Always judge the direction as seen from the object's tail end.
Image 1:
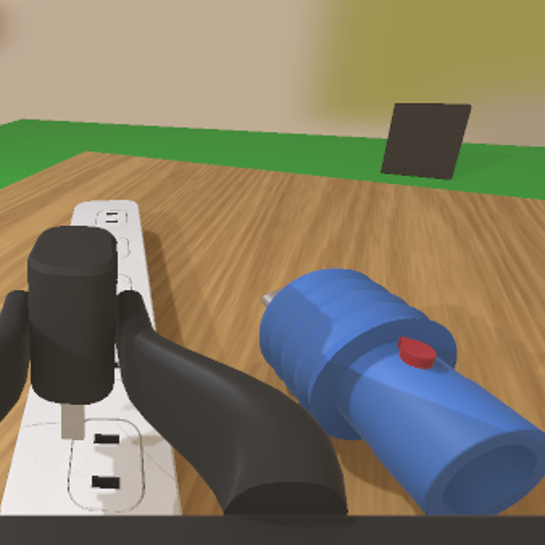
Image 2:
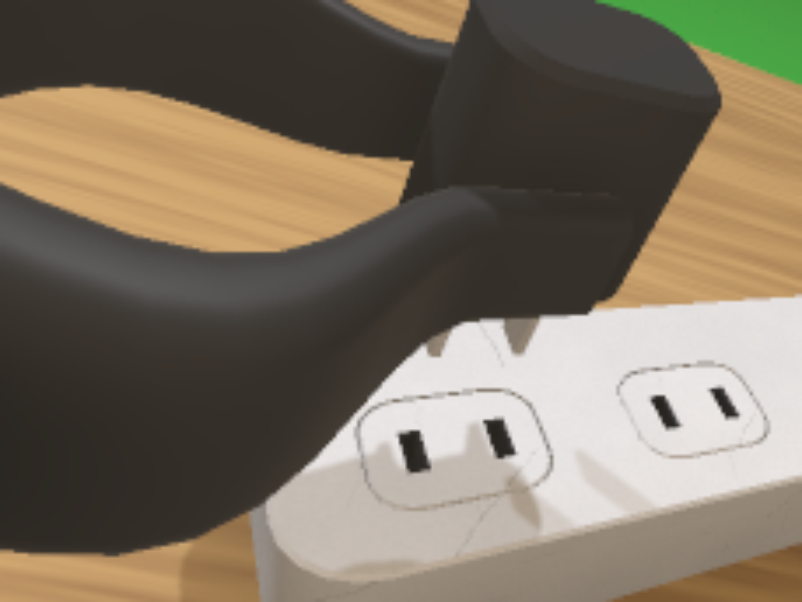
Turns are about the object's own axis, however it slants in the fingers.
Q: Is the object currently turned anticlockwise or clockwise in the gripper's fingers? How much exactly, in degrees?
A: clockwise, 5°

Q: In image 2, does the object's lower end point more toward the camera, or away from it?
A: away
